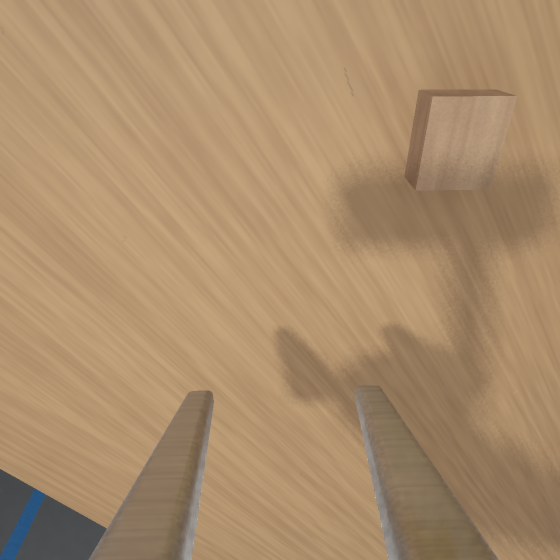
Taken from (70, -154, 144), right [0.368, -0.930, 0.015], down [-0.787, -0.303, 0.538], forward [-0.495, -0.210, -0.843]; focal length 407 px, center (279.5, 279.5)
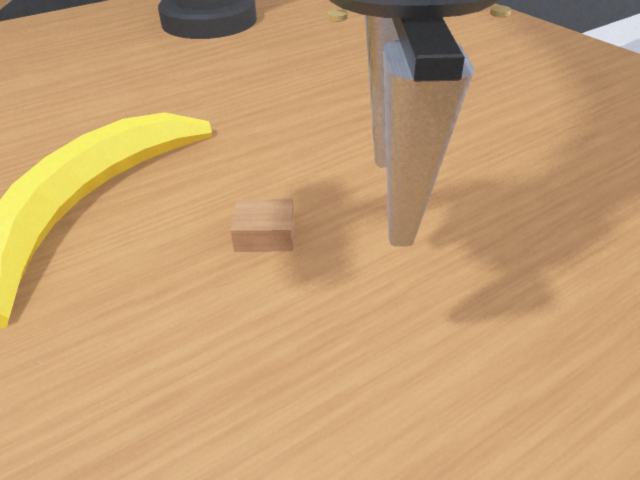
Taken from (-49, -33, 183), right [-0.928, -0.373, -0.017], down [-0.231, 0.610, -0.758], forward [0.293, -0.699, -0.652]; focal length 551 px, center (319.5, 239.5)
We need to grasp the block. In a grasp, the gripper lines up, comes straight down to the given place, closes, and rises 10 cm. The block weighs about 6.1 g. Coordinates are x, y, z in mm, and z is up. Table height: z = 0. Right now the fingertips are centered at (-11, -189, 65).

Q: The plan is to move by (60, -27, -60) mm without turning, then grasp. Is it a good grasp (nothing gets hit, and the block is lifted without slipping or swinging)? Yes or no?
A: No
